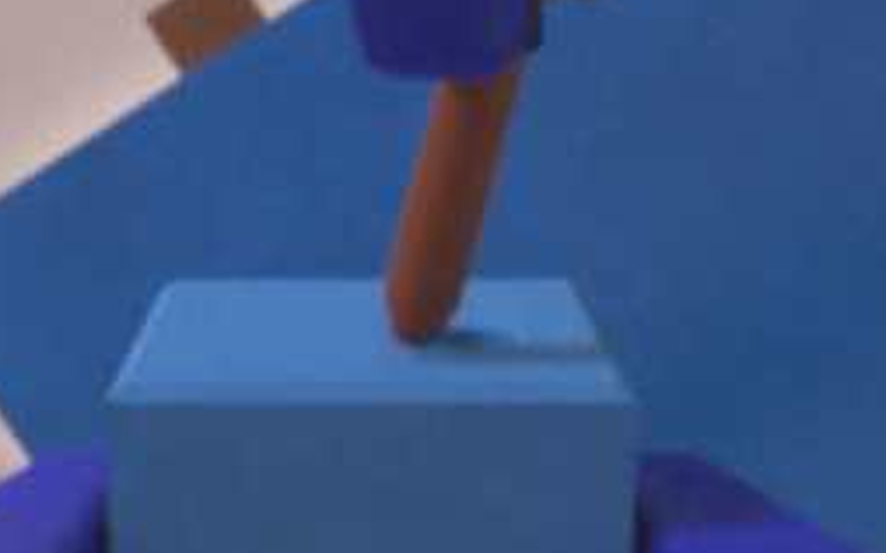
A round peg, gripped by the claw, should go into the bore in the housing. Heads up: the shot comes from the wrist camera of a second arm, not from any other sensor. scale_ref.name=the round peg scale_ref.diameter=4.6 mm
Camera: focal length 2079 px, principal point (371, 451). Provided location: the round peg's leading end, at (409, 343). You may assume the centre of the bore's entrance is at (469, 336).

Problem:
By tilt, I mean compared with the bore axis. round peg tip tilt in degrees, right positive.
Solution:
-15
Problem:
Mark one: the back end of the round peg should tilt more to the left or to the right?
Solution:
left
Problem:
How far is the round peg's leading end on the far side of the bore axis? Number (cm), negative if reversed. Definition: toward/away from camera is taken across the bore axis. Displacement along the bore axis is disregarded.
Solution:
-0.57
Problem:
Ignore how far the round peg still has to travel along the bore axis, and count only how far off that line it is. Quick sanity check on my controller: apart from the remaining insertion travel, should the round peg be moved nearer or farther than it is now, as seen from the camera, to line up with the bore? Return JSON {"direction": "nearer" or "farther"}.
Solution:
{"direction": "farther"}
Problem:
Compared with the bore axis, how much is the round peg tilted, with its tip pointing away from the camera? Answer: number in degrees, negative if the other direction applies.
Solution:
-3
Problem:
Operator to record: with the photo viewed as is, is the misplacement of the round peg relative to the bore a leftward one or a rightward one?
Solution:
Leftward
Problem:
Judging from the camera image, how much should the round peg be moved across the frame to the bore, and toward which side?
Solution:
3.6 mm toward the right
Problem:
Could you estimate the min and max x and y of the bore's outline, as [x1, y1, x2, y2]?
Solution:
[417, 325, 521, 347]
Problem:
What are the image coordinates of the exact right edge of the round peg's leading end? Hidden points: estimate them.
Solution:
(427, 348)
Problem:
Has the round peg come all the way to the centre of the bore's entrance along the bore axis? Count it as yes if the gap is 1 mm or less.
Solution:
Yes
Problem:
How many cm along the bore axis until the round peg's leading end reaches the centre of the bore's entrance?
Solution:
0.07 cm
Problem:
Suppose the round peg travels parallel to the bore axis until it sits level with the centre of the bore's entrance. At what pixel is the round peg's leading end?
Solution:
(409, 355)
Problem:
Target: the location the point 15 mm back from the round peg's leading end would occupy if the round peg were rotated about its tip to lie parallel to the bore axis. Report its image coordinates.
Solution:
(410, 85)
